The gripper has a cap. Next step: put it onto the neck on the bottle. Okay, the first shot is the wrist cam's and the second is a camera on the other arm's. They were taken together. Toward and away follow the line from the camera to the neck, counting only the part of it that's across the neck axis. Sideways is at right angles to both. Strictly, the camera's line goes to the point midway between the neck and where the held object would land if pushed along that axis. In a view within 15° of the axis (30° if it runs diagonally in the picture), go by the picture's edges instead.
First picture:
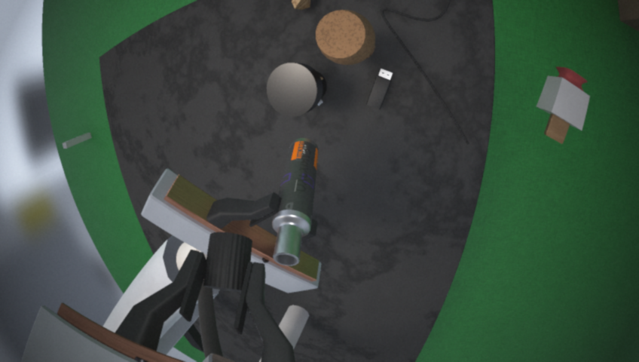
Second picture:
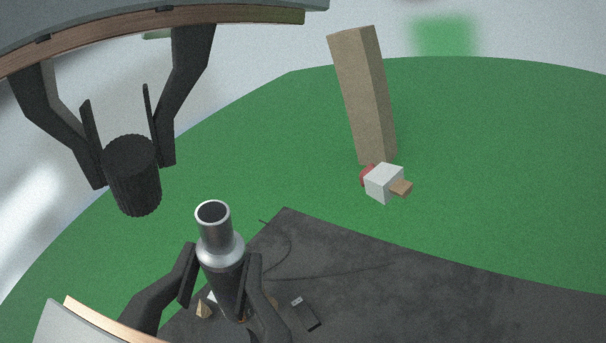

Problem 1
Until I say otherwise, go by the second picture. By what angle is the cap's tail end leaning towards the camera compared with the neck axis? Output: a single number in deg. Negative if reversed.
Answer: +17
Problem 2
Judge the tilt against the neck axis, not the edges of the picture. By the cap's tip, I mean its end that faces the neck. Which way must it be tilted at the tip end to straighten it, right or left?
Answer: right
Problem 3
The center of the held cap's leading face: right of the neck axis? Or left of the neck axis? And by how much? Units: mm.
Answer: left, 24 mm
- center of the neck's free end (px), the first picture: [286, 259]
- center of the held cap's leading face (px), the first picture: [231, 238]
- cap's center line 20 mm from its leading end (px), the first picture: [226, 284]
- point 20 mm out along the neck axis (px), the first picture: [280, 298]
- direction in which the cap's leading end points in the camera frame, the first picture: [0.00, -0.87, 0.49]
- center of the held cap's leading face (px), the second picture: [139, 195]
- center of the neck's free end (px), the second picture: [211, 211]
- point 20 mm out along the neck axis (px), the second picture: [202, 162]
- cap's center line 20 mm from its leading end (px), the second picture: [128, 158]
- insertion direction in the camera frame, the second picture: [-0.10, 0.81, 0.57]
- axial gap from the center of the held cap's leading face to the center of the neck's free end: 3 mm
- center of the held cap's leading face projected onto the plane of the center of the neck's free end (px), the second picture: [141, 202]
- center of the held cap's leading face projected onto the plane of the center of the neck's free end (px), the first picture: [233, 232]
